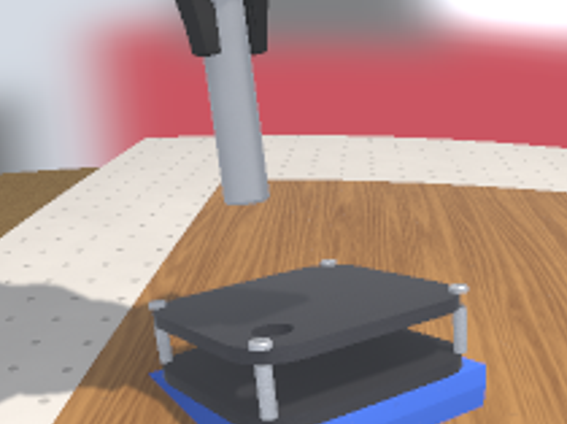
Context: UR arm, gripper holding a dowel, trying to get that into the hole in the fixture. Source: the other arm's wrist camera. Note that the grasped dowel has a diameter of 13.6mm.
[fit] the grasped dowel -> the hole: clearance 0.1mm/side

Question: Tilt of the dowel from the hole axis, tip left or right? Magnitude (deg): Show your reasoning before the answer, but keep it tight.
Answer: Tip at [247, 202]
50 mm back along its center line: [224, 37]
If it were straight, that would be at [224, 37]
The difference has a component of 0.4 px left
At about 3.46 px/mm, that's 0.4 / 3.46 = 0.1 mm
Its back end leans asin(0.1 / 50) = 0° that way
Final answer: 0°
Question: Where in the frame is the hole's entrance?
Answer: [272, 330]
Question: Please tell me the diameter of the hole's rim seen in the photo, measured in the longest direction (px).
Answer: 45 px
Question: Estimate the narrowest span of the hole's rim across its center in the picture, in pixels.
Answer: 12 px
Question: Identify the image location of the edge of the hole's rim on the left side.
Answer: [250, 332]
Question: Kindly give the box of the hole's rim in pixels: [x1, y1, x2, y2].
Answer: [250, 323, 294, 337]
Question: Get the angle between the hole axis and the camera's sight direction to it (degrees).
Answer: 74°
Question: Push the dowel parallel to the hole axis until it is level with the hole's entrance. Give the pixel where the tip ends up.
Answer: [263, 329]
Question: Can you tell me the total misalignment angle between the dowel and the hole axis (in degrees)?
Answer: 0°
